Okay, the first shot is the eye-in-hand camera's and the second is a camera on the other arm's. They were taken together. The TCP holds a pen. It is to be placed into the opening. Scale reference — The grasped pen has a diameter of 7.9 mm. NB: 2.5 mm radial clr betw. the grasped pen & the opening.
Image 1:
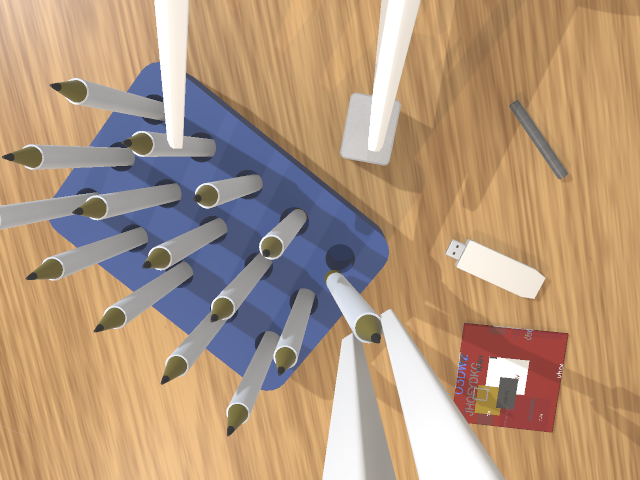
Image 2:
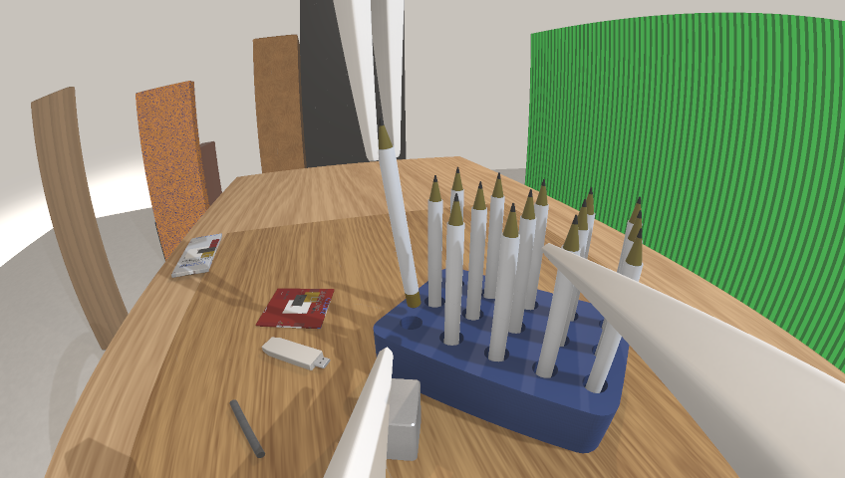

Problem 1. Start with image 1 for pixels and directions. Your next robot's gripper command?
Tilt the pen's back end 8 degrees to the left and 6 degrees toward the bottom of the picture, pivoting on its leading end. Shift the pen 2.6 mm to the right and 7.3 mm toward the top of the picture. Then push it straight in.
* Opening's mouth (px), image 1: (340, 258)
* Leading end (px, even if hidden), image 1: (333, 278)
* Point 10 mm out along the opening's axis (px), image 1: (339, 263)
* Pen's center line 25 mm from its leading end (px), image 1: (340, 288)
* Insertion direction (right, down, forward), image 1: [0.07, -0.15, 0.99]
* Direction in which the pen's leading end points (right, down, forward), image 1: [-0.06, -0.05, 1.00]
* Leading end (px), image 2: (414, 304)
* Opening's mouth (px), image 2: (411, 322)
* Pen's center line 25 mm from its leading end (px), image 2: (407, 268)
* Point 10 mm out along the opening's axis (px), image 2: (410, 307)
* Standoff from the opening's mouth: 6.9 mm
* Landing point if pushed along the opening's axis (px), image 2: (414, 314)
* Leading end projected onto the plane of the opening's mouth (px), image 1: (334, 275)
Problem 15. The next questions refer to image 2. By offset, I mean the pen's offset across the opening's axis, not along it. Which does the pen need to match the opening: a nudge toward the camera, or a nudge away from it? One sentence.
It needs a nudge toward the camera.
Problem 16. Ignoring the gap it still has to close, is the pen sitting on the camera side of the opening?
No
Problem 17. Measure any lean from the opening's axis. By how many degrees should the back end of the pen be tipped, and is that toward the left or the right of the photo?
7°, toward the right.
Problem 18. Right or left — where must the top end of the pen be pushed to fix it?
It must be pushed to the right.
